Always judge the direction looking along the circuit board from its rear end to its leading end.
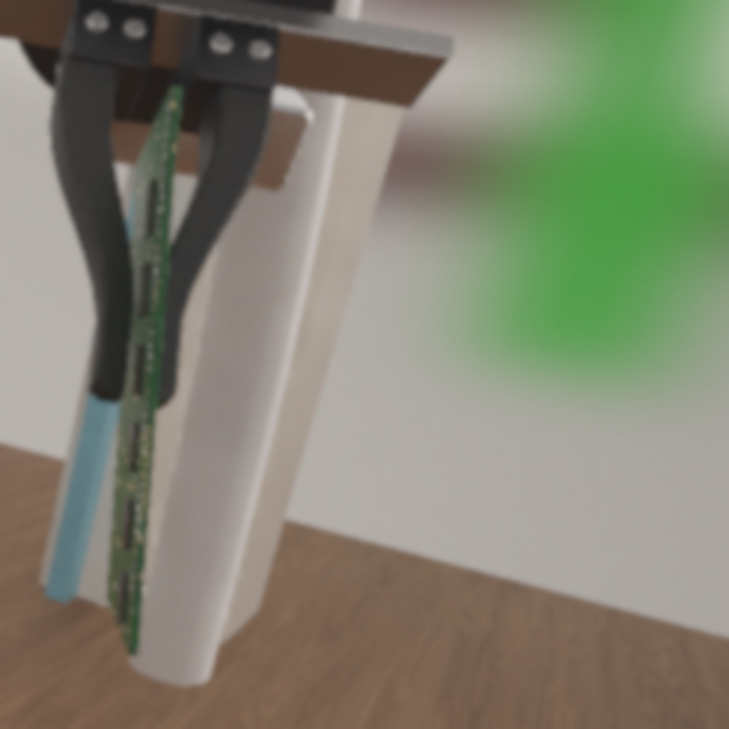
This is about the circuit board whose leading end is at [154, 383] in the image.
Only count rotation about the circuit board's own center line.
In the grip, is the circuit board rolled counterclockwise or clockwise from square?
clockwise
